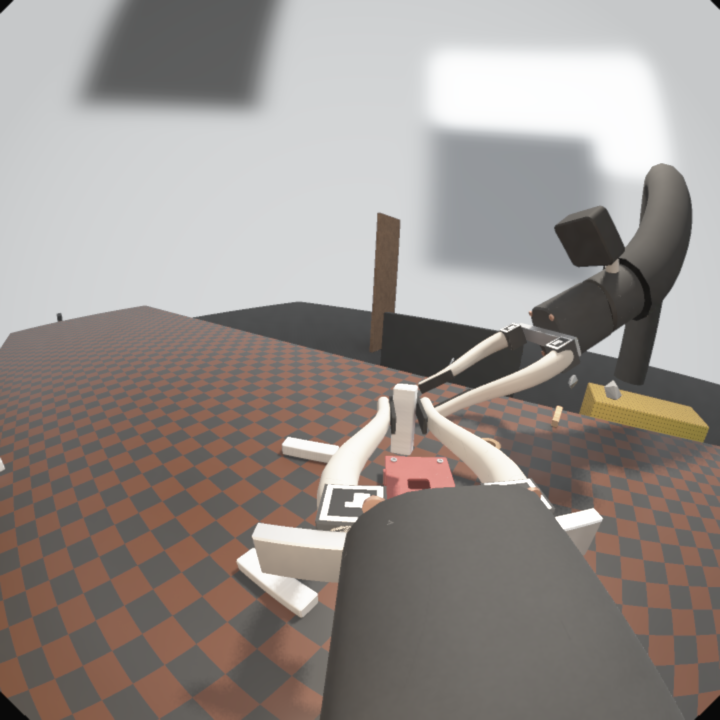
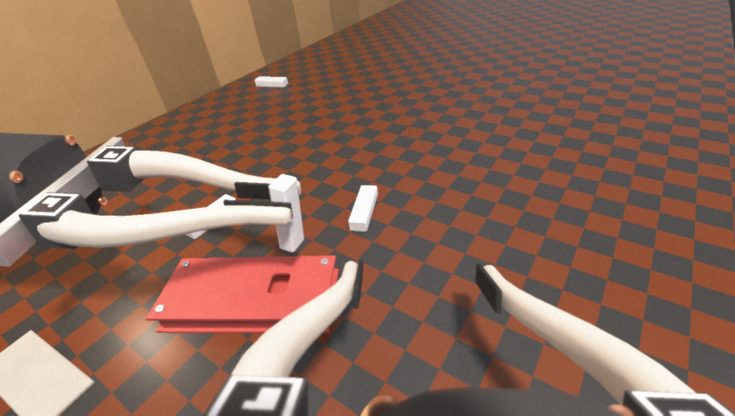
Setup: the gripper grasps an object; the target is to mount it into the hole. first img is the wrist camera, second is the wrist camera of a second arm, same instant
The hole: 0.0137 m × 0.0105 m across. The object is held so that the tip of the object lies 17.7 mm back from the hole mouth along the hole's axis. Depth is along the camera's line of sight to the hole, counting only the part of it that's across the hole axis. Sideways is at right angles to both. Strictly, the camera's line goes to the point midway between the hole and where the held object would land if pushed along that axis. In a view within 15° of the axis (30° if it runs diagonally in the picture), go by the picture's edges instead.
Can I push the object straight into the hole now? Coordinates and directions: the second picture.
No. Swing the object's top 6° left, pivoting on its bottom. Turn it 18° counterclockwise, as seen from its top. Shift the object 13.2 mm left and 6.6 mm towards the camera. Then push it straight in.
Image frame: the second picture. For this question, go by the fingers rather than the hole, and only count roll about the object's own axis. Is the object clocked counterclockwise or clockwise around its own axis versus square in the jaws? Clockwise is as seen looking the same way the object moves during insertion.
Clockwise
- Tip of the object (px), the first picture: (401, 451)
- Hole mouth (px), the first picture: (418, 483)
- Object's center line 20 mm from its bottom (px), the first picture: (403, 420)
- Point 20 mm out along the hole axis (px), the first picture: (423, 457)
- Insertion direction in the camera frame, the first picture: [-0.05, 0.96, 0.28]
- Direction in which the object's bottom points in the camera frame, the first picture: [-0.02, 0.98, 0.18]
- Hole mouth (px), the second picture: (279, 282)
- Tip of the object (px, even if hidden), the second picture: (292, 243)
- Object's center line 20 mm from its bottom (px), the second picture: (287, 214)
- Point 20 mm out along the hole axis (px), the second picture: (269, 257)
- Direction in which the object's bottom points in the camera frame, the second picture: [-0.01, 0.79, 0.61]
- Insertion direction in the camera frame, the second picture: [0.10, 0.77, 0.64]
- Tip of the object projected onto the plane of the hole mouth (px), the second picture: (299, 266)
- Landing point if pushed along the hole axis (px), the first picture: (398, 474)
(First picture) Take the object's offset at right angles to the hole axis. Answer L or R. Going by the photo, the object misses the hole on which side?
L
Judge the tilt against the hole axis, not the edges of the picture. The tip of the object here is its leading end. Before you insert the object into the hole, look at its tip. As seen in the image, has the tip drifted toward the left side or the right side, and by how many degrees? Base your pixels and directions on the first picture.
The right side, 3 degrees
